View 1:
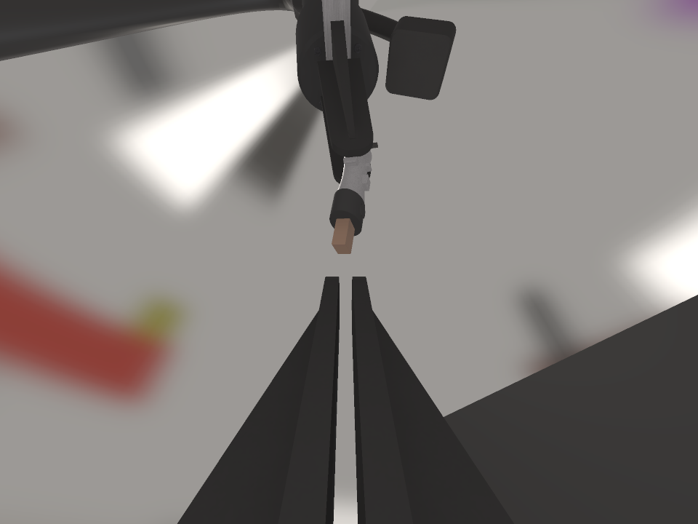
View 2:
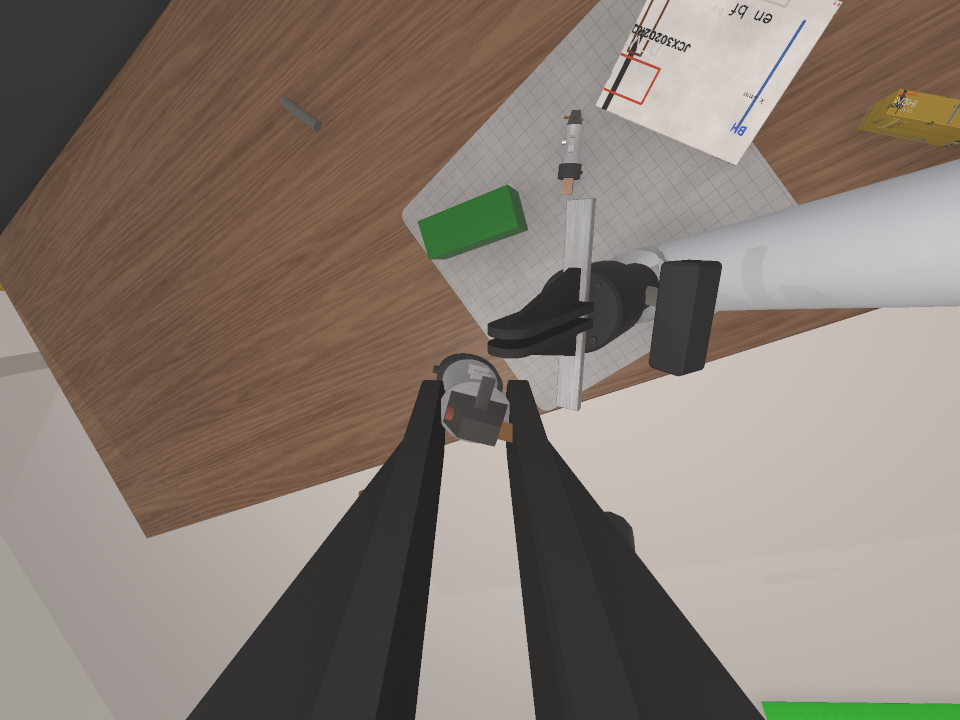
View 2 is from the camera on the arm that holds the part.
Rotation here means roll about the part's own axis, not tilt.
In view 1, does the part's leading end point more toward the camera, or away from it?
Toward
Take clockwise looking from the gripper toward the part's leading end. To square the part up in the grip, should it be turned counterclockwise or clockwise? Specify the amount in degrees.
15° counterclockwise
